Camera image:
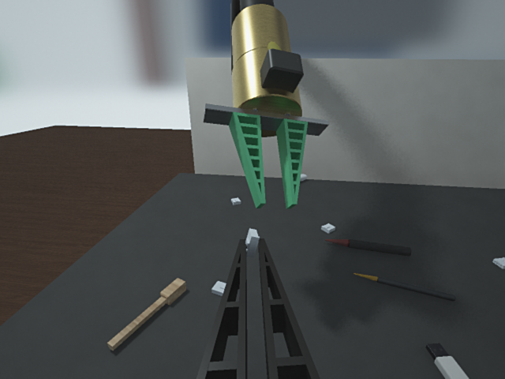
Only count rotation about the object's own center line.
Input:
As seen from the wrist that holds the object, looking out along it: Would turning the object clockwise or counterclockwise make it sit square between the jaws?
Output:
Counterclockwise
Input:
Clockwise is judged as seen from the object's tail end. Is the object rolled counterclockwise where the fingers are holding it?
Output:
No
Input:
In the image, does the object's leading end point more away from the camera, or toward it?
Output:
Away
